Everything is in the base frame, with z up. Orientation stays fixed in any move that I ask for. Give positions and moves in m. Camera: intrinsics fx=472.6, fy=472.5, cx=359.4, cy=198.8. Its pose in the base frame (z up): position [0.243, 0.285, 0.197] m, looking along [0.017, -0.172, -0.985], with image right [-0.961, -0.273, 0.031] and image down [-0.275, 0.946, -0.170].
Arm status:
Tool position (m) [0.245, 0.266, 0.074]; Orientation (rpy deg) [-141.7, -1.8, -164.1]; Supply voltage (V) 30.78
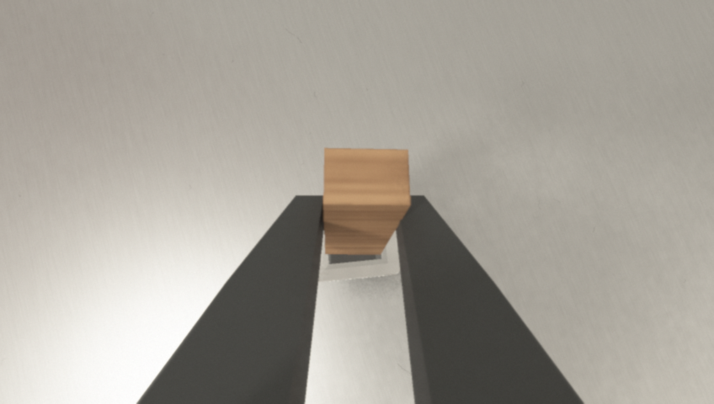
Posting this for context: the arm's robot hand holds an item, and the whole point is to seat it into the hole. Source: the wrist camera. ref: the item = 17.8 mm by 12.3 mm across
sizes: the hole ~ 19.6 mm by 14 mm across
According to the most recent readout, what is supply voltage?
30.78 V
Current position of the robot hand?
[0.245, 0.266, 0.074]
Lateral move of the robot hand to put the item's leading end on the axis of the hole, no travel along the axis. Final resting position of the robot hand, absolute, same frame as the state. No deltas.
[0.244, 0.266, 0.074]
